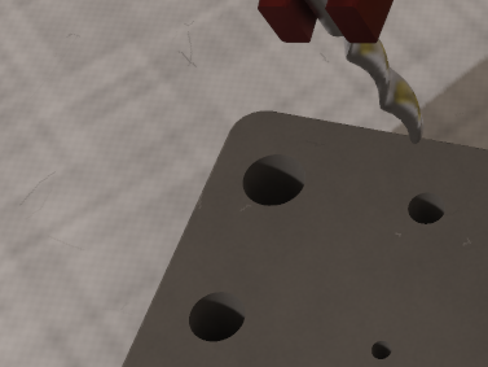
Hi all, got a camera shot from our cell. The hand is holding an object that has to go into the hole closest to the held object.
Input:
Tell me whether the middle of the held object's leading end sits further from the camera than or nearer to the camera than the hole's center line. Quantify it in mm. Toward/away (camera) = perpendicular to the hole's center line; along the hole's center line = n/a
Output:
further, 1 mm

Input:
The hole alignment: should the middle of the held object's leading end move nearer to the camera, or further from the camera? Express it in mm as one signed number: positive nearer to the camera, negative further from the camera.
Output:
1

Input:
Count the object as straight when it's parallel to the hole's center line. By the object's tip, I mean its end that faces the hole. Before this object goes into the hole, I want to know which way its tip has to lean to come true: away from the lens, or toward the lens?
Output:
Toward the lens

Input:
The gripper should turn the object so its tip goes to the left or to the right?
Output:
So the tip goes to the left.

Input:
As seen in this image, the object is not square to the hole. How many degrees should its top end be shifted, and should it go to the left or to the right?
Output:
17.0 degrees, to the right
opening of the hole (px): (426, 208)
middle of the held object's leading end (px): (416, 128)
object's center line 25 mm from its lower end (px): (364, 50)
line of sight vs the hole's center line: 35.5°
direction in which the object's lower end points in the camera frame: [0.28, 0.61, 0.74]
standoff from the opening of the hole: 22 mm
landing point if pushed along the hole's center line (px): (421, 205)
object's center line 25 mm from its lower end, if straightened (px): (408, 29)
